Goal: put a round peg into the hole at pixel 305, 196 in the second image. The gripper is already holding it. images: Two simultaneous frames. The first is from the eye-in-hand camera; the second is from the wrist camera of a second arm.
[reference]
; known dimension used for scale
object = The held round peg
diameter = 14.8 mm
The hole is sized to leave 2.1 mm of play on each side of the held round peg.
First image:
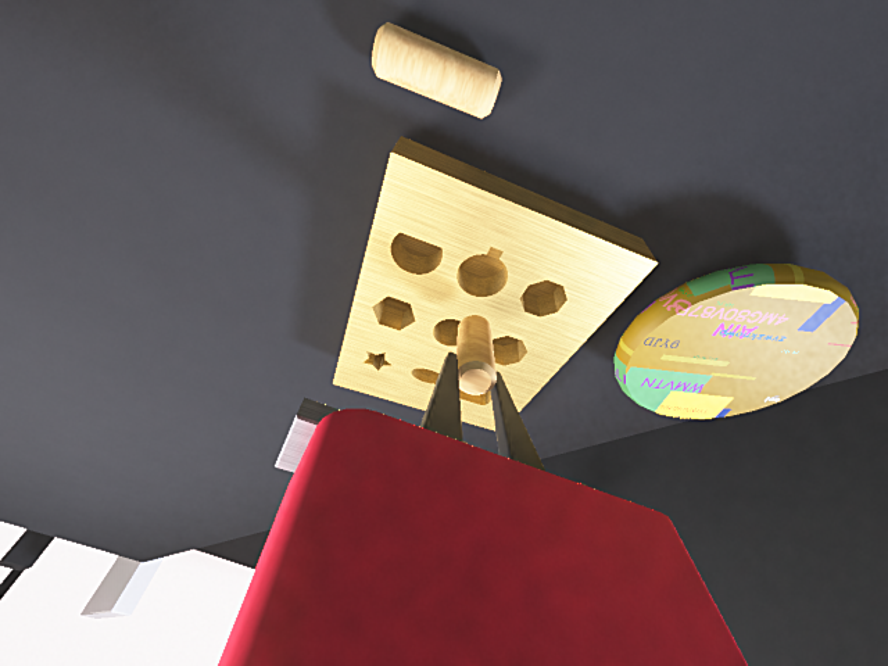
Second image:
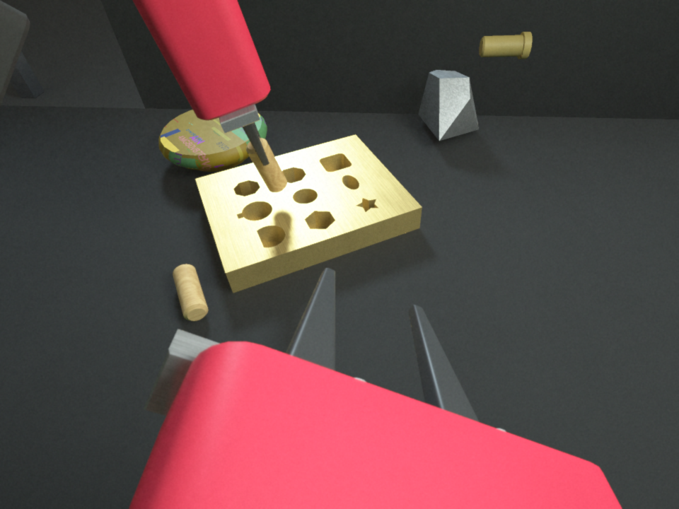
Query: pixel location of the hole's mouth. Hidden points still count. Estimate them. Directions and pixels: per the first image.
(451, 333)
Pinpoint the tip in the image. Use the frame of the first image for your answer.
(474, 327)
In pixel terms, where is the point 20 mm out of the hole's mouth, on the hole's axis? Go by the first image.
(448, 362)
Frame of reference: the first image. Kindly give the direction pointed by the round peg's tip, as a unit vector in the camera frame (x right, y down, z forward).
[0.06, -0.47, 0.88]
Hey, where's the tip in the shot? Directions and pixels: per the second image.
(278, 186)
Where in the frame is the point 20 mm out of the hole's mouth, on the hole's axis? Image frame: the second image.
(302, 173)
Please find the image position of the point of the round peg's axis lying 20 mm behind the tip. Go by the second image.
(268, 167)
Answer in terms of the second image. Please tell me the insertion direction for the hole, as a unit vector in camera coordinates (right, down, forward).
[0.06, 0.70, 0.72]
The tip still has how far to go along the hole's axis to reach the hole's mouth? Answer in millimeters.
11 mm
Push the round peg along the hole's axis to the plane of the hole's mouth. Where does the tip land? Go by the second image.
(281, 198)
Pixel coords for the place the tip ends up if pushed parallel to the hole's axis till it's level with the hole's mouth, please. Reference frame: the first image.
(475, 312)
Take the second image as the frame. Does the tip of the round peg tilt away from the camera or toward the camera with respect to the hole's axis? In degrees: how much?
away, 7.1°
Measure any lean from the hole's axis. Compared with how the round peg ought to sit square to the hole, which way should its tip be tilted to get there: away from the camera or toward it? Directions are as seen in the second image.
Toward it
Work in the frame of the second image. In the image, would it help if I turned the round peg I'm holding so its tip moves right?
No
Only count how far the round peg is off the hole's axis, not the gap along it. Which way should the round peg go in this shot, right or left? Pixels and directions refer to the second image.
It should go right.
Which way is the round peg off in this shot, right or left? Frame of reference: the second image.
It's off to the left.
